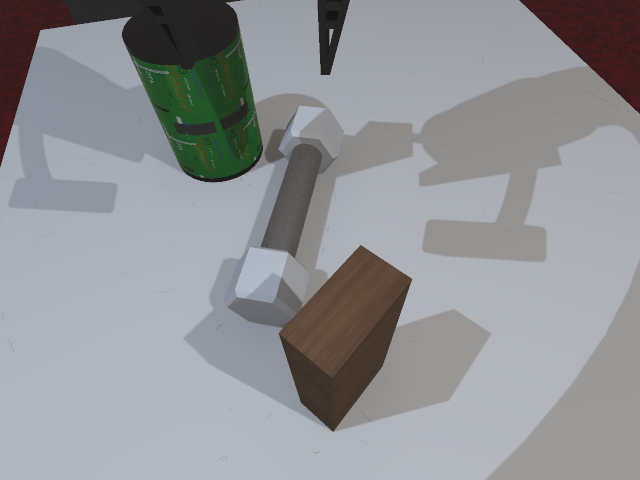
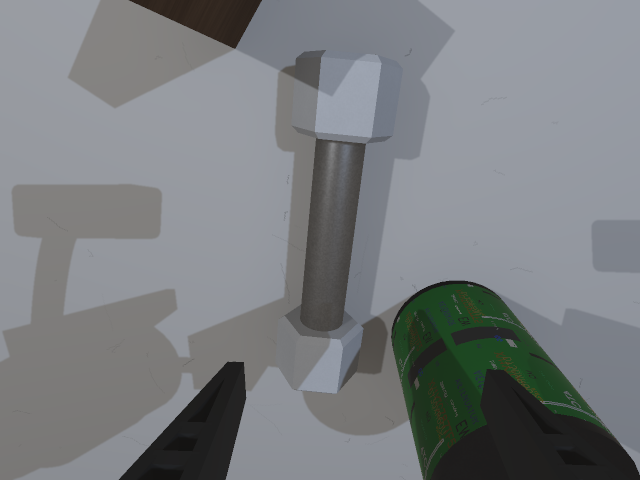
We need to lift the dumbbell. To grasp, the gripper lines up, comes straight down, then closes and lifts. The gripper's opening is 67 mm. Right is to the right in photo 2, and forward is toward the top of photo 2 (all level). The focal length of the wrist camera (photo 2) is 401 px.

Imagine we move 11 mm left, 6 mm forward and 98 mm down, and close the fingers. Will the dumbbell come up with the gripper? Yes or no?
No

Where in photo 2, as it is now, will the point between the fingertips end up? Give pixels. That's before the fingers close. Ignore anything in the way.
[329, 242]

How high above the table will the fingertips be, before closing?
27 mm

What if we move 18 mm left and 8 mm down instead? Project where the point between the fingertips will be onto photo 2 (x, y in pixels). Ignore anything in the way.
[303, 364]

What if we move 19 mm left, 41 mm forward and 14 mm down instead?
[297, 229]
